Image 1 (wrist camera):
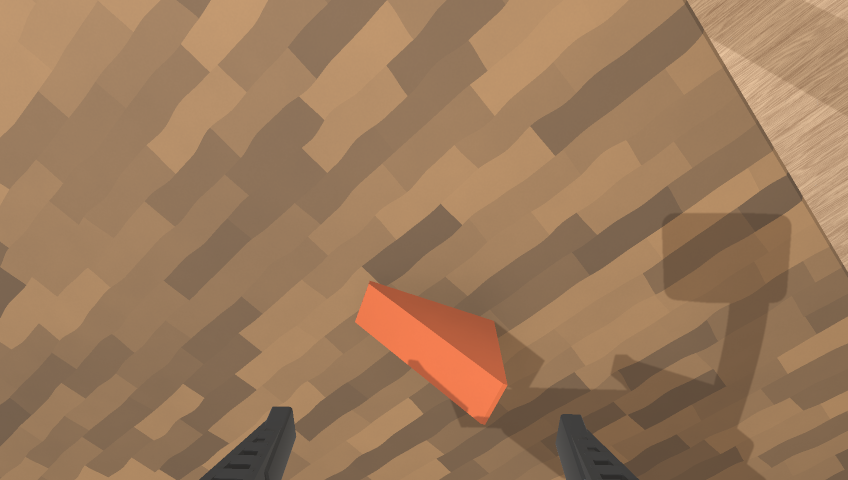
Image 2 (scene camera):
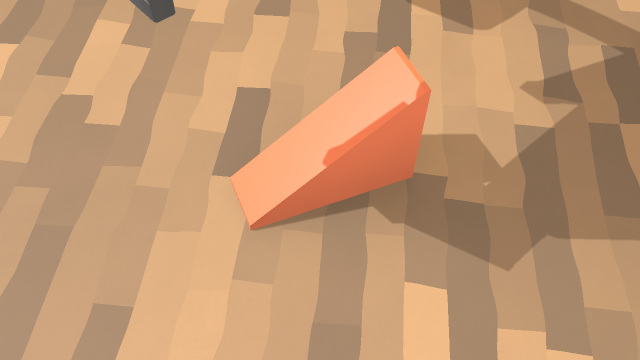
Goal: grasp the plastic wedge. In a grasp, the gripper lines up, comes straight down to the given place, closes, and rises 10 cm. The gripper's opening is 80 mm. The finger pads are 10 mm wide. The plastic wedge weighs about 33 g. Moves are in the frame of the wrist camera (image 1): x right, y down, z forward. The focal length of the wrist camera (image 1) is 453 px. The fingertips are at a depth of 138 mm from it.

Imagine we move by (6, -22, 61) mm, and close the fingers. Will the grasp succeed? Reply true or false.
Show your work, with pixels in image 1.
Open fingertips: (349, 315) and (531, 320)
Their height above the table: 22 mm
Way in: clear.
The fingers overlap it by 3 mm from their tips.
They meet a corner or a slope.
That's too steep for friction to hold.
Answer: false
